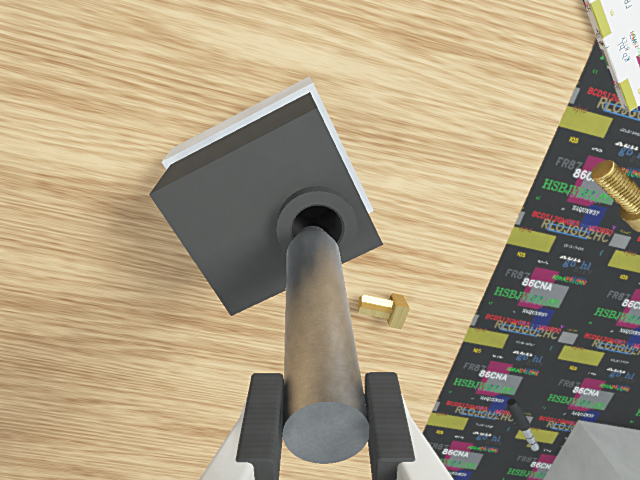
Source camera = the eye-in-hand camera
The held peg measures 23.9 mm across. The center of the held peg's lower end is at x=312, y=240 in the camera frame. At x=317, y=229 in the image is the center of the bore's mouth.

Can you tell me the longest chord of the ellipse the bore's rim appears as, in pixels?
51 px
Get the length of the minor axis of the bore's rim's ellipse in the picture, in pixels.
46 px
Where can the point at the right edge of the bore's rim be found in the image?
x=342, y=225
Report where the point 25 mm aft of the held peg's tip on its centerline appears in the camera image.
x=314, y=267
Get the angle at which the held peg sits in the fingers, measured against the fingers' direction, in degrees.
5 degrees
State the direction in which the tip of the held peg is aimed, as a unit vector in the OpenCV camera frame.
[-0.03, -0.46, 0.89]
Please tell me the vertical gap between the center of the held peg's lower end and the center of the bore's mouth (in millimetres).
2.6 mm
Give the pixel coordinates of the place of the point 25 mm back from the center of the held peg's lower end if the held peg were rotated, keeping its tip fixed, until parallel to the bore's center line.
x=315, y=263
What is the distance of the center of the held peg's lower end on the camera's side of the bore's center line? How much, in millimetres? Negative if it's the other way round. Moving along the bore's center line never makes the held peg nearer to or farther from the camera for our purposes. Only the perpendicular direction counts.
-3.7
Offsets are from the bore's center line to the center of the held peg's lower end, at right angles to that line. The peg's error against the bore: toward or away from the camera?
Away
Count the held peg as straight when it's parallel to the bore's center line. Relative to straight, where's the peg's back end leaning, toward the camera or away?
It's leaning away from the camera.
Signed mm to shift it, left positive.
-3.4 mm
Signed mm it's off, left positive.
3.4 mm
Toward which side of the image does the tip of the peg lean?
Right
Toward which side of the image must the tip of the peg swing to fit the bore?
Left
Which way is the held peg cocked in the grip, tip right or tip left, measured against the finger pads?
left
